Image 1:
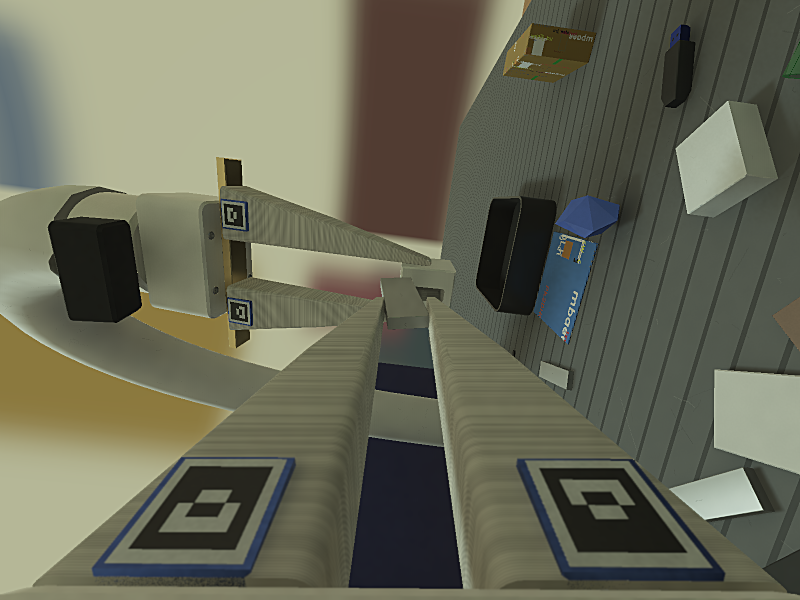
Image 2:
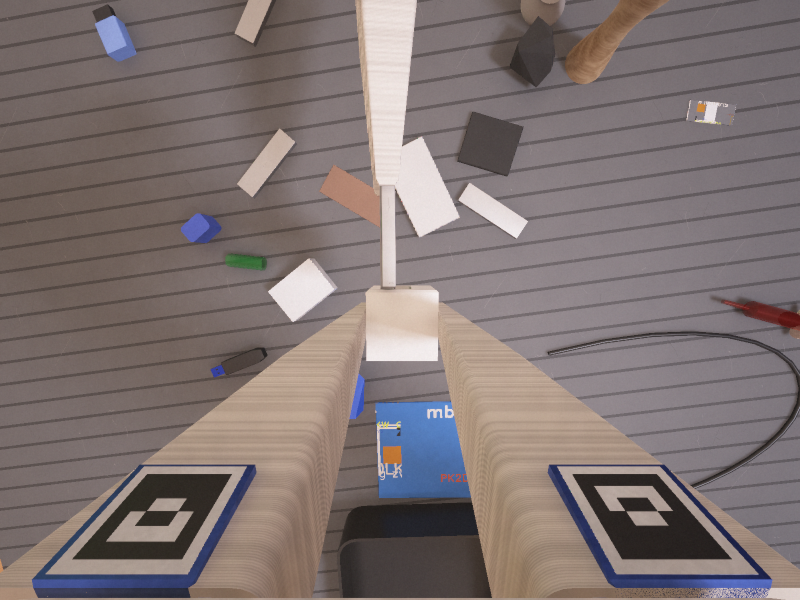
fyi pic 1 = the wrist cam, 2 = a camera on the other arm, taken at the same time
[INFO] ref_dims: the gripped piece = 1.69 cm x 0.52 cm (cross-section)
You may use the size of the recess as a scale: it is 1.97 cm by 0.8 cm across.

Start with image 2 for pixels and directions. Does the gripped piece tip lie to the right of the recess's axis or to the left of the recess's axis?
left

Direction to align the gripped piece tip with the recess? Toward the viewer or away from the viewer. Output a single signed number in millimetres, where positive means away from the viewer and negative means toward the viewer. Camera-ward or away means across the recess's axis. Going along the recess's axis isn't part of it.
17.6

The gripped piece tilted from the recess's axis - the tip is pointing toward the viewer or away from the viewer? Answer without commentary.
toward

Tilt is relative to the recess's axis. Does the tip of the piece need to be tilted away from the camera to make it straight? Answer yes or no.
yes

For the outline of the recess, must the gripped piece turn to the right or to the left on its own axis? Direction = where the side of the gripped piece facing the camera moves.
left

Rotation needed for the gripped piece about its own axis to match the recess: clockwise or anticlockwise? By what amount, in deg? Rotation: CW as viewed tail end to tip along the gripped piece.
clockwise, 6°
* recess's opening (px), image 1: (426, 294)
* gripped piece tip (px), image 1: (395, 282)
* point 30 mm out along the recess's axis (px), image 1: (429, 313)
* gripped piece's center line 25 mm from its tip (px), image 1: (400, 296)
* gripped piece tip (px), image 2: (387, 287)
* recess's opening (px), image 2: (402, 287)
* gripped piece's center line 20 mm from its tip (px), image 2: (387, 236)
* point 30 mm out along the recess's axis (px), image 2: (402, 218)
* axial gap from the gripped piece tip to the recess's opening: 1.1 mm
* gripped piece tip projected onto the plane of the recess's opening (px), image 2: (387, 290)
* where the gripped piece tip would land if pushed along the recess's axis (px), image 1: (395, 281)

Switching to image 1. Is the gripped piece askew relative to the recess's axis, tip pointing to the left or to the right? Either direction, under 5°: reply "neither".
left

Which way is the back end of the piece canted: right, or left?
It's canted right.
